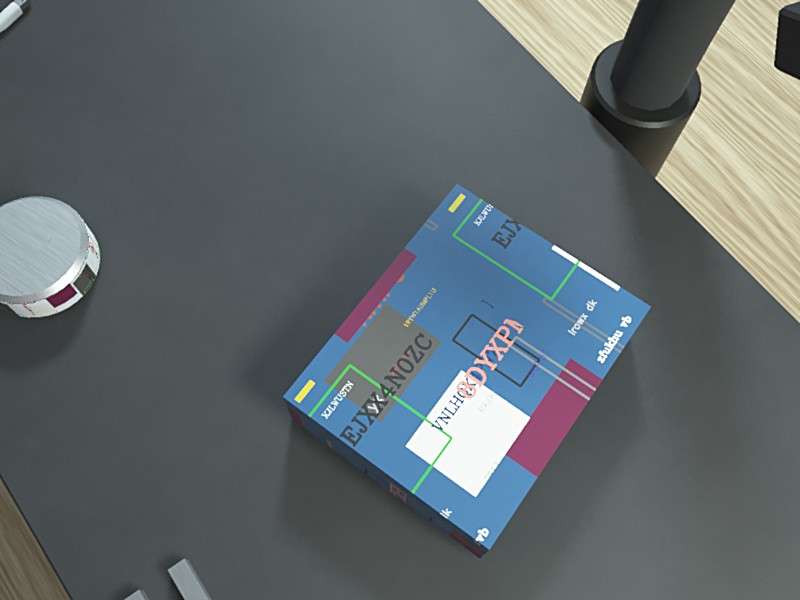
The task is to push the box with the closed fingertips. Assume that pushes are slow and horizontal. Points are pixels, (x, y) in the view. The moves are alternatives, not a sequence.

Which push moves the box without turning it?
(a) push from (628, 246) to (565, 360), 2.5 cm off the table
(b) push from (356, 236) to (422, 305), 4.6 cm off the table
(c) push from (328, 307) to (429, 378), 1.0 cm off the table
(b)

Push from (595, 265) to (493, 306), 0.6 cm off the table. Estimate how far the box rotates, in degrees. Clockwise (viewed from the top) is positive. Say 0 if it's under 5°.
-13

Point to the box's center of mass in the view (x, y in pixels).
(468, 363)

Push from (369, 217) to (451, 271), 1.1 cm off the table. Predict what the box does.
It slides, and turns clockwise by about 15° (seen from above).

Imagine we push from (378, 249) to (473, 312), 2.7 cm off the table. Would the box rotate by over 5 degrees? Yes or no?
Yes

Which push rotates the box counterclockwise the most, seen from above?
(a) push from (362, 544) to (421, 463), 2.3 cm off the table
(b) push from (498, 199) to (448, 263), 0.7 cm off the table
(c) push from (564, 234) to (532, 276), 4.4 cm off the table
(b)

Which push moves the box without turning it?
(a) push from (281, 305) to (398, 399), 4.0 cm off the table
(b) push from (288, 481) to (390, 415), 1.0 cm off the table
(b)
